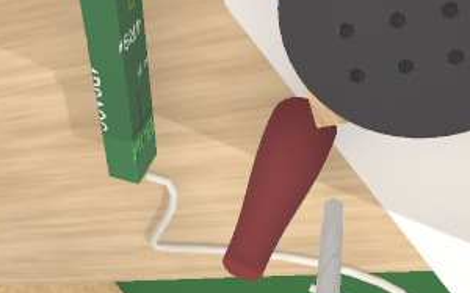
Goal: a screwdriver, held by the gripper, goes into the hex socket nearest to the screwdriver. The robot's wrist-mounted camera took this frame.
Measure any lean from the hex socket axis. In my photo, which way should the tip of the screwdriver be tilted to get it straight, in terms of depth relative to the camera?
Toward the camera

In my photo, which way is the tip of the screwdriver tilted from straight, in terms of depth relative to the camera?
Away from the camera

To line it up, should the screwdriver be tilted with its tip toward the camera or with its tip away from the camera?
Tilt it 7° with its tip toward the camera.

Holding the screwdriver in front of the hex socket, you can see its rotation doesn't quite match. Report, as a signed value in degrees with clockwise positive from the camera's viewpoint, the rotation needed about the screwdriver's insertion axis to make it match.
-14 degrees

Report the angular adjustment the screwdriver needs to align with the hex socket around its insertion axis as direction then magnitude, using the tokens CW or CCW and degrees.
CCW 14

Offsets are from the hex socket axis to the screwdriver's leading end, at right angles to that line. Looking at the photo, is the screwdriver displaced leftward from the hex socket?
Yes

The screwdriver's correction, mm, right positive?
1.9 mm

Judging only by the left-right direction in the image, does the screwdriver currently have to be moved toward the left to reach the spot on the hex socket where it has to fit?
No

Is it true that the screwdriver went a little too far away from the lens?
Yes
